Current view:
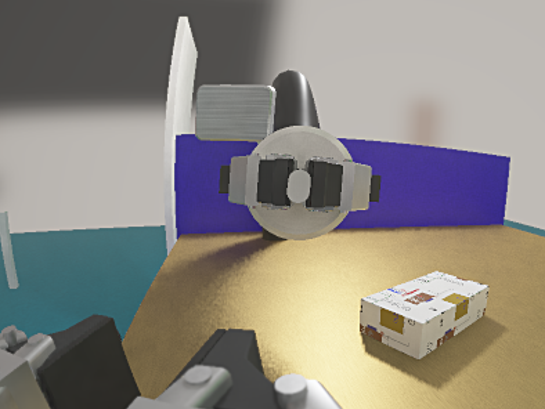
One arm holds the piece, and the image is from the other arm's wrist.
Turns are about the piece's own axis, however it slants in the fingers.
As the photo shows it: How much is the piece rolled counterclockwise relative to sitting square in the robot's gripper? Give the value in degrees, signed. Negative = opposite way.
-3

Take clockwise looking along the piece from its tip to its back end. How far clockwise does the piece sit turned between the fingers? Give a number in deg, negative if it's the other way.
3
